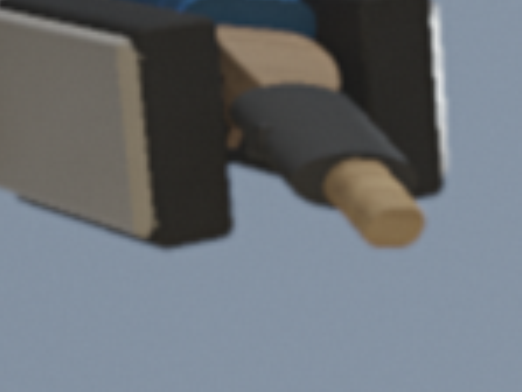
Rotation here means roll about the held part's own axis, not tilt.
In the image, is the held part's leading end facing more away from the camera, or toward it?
toward
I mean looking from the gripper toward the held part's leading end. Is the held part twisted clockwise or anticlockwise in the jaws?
anticlockwise
